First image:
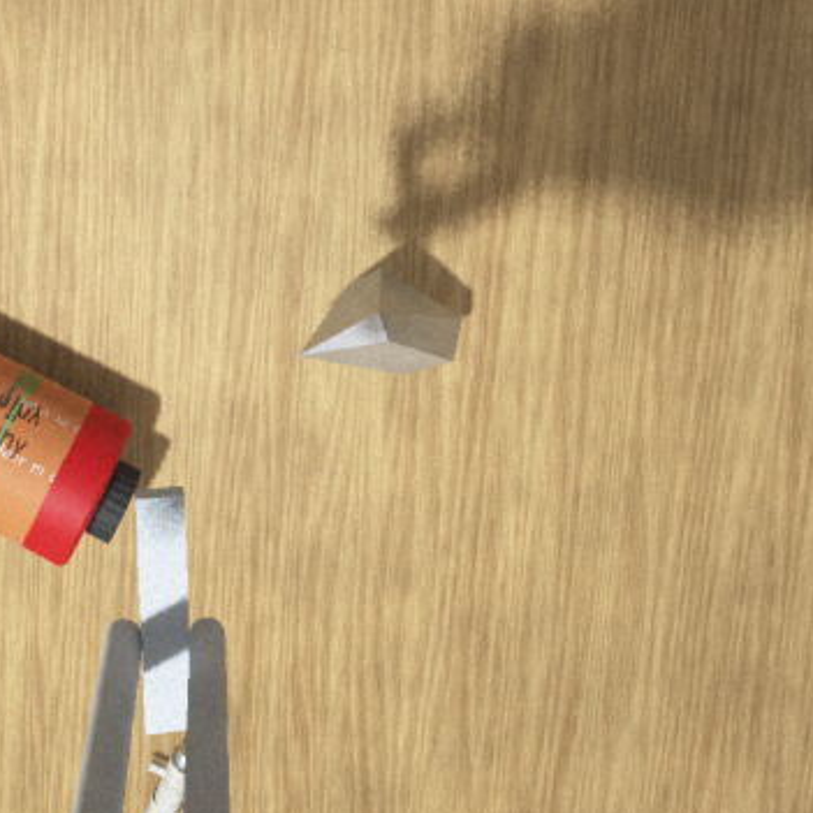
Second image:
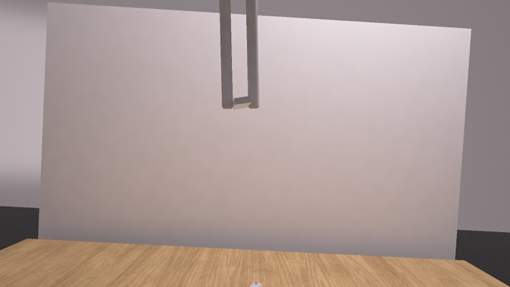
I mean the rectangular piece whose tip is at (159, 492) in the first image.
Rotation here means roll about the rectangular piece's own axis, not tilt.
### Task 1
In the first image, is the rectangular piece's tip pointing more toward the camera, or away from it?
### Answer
toward
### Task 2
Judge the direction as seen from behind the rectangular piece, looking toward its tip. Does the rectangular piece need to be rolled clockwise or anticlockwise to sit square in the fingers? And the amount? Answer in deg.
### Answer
8 degrees anticlockwise
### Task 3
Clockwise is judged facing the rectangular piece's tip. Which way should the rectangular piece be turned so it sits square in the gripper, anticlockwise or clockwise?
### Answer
clockwise
